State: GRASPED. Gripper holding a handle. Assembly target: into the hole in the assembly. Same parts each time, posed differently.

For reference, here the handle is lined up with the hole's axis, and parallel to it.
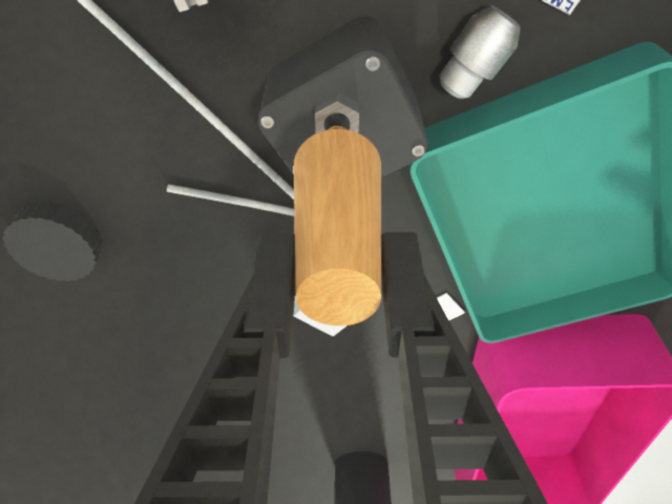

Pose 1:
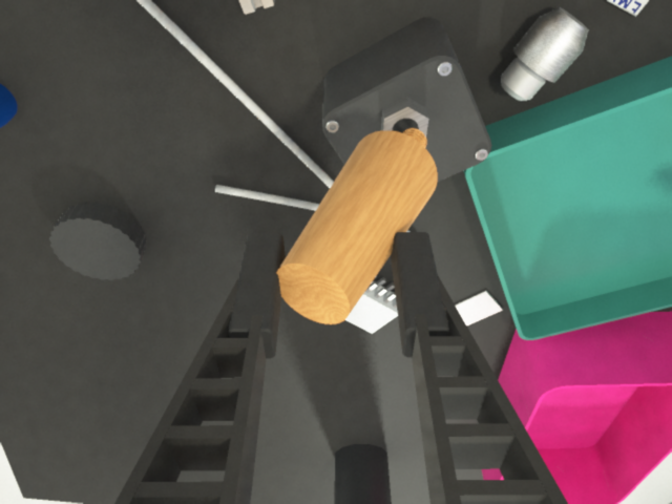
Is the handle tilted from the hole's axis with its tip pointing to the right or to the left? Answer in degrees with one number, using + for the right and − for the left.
+24.7
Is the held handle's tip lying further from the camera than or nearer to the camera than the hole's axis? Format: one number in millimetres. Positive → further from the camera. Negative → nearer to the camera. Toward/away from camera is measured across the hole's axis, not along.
-2.8
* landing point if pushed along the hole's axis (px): x=410, y=122
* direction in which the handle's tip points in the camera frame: [0.43, -0.64, 0.64]

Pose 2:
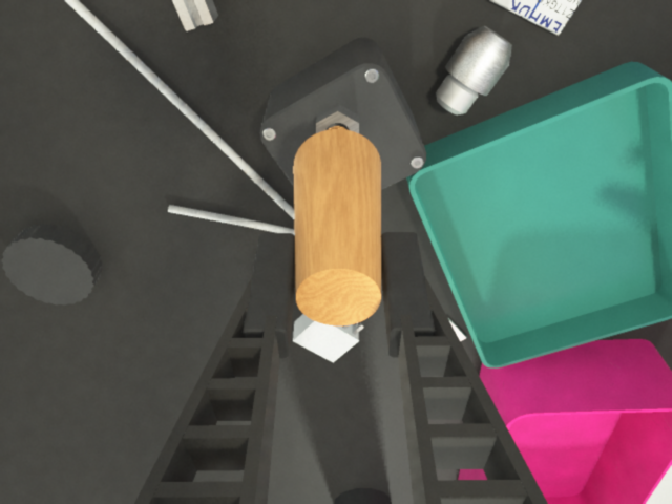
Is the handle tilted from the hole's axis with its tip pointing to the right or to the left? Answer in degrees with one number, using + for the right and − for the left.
+0.6
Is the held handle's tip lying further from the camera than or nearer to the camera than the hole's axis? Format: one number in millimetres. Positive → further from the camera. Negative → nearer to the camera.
-4.1
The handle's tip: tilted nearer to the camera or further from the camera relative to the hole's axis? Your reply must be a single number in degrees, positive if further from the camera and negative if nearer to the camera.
-5.7
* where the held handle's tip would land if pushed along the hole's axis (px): x=336, y=125
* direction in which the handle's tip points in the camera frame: [0.00, -0.68, 0.74]

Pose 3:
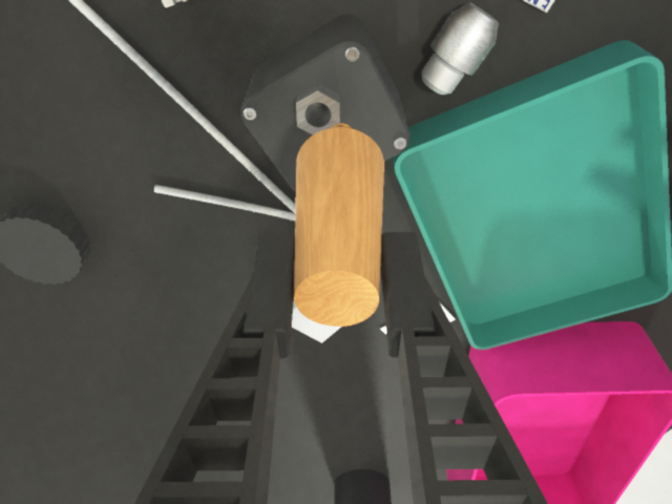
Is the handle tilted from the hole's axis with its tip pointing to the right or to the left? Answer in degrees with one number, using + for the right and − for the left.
+1.2
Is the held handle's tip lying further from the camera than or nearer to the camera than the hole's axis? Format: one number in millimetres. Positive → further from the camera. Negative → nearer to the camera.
+1.2
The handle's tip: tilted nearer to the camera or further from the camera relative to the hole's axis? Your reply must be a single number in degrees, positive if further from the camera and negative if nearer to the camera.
-4.6
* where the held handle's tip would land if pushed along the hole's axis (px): x=340, y=118
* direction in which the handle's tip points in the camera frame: [0.02, -0.69, 0.72]

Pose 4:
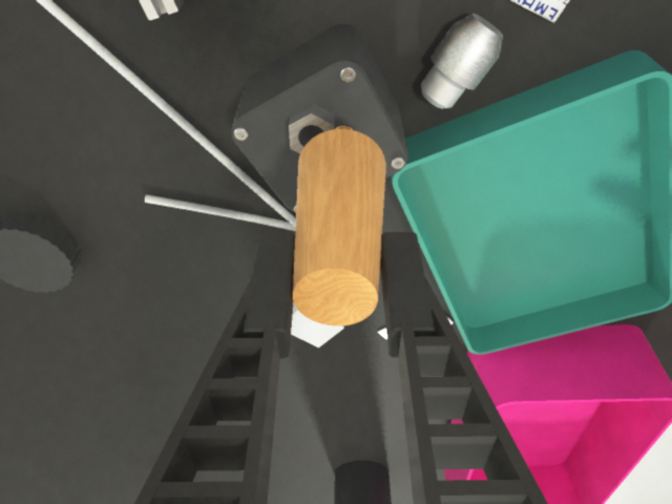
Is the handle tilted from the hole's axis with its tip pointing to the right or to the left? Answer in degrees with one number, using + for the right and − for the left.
+2.3
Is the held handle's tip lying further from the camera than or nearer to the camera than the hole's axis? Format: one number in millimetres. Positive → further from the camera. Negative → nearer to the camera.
-0.6
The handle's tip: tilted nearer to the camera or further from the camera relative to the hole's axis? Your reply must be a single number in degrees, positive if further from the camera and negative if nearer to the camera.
-0.1
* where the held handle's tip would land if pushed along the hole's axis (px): x=343, y=136
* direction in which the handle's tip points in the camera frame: [0.04, -0.68, 0.74]

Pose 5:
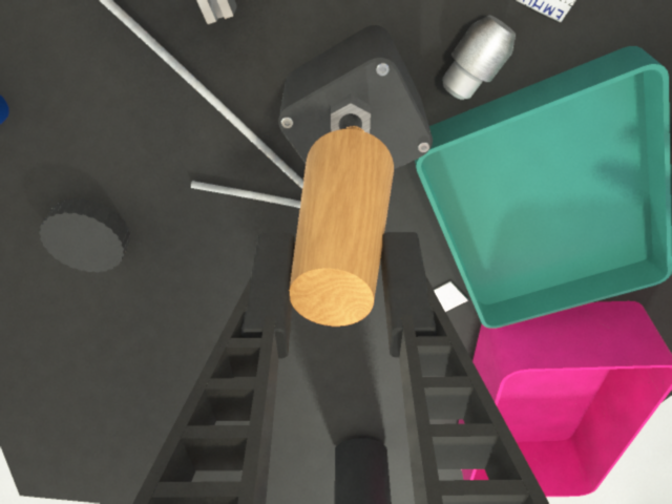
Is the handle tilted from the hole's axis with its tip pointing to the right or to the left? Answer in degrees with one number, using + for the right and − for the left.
+5.8
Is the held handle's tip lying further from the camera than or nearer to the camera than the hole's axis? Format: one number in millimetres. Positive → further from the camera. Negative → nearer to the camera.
-10.5
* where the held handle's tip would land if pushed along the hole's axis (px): x=352, y=101
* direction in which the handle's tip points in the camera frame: [0.10, -0.67, 0.73]

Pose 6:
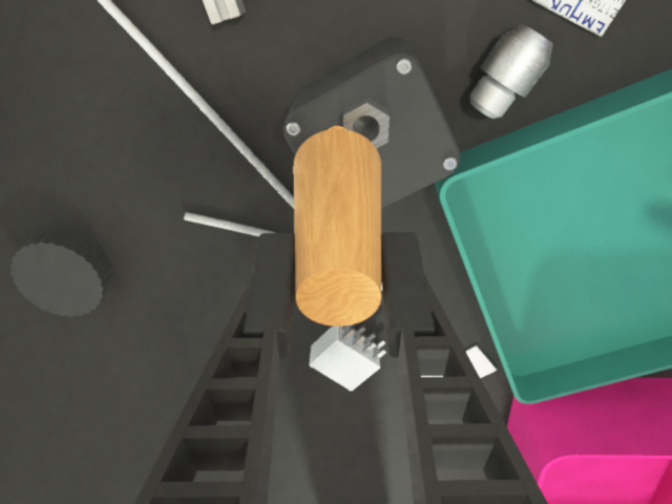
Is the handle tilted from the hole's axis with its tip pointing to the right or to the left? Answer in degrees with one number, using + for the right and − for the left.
-2.2
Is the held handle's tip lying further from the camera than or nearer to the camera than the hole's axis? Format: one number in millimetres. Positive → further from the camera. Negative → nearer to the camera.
+3.0
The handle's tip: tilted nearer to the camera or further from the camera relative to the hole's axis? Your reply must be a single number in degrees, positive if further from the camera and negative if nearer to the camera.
-11.0
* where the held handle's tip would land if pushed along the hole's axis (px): x=337, y=136
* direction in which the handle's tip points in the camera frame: [0.00, -0.68, 0.74]

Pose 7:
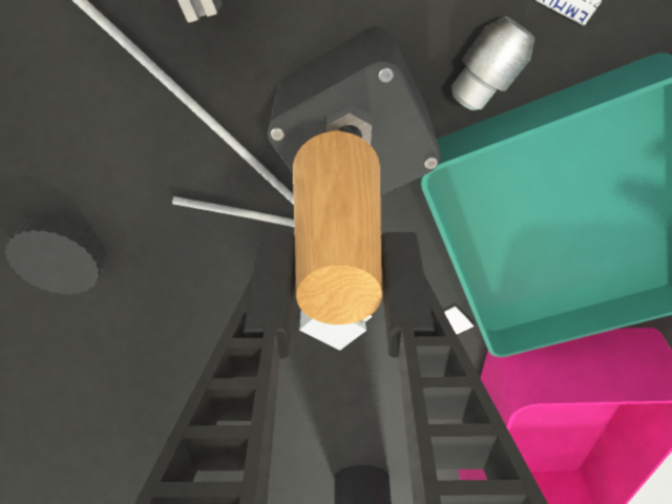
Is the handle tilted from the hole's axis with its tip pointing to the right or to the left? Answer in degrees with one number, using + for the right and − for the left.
-0.5
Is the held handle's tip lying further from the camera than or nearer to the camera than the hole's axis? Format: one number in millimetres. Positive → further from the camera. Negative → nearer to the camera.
+0.3
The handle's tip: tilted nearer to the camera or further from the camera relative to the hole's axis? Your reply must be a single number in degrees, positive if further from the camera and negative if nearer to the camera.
+0.7
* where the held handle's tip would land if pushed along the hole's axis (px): x=335, y=138
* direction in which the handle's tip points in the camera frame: [-0.01, -0.65, 0.76]
